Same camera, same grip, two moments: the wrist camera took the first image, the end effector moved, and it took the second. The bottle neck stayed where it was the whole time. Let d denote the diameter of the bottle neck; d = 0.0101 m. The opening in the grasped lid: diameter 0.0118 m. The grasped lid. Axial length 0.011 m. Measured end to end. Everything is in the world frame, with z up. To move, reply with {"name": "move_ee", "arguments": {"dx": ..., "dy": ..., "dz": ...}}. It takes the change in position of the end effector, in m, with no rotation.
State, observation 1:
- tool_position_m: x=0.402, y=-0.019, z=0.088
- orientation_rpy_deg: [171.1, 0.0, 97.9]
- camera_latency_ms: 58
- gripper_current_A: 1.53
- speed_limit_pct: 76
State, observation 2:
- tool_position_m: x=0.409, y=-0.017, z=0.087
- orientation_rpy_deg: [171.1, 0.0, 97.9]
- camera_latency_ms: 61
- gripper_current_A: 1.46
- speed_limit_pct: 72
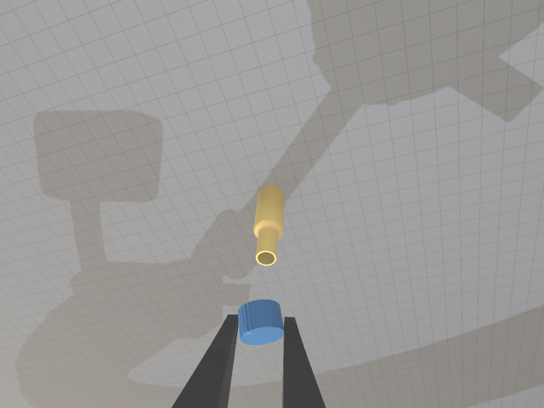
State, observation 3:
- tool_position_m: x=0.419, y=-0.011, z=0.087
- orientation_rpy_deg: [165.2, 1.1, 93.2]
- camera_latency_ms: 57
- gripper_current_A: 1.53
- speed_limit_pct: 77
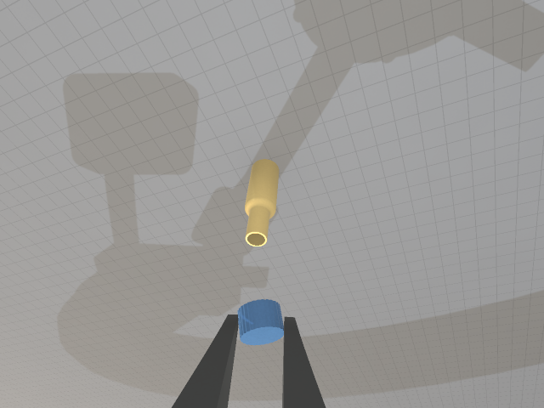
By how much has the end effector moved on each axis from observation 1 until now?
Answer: x=0.017, y=0.008, z=-0.001
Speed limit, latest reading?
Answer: 77%
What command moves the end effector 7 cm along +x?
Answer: {"name": "move_ee", "arguments": {"dx": 0.070, "dy": 0.000, "dz": 0.000}}
